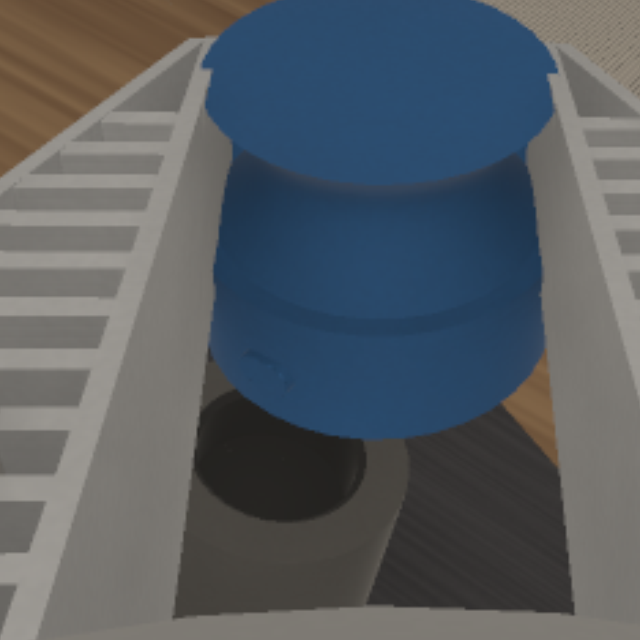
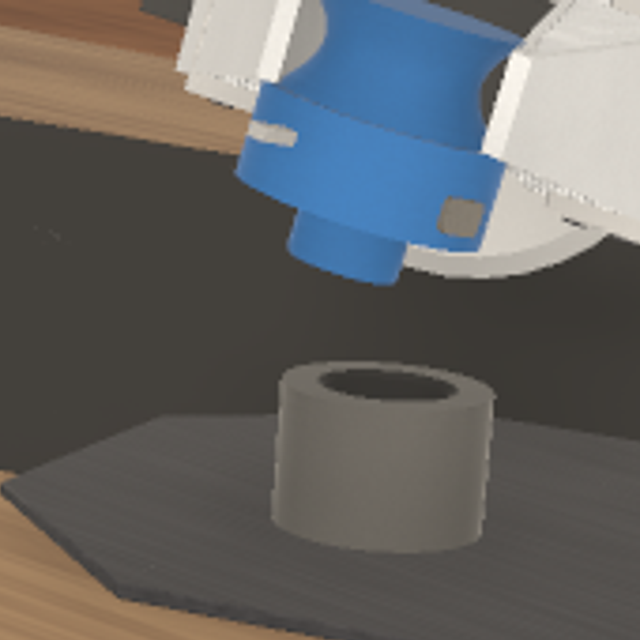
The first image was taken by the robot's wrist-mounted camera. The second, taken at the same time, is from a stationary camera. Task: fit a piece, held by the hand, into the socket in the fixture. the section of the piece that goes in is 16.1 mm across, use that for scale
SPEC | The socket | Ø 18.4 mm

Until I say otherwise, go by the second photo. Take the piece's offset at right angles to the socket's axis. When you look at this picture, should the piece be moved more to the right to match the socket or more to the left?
right
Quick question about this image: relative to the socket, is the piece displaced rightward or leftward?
It's displaced leftward.
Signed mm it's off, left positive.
8 mm
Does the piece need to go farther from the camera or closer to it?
Closer to the camera, by 1 mm.
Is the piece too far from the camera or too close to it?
Too far from the camera, by 1 mm.
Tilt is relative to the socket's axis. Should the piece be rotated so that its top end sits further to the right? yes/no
no
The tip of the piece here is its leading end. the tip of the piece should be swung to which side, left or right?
right
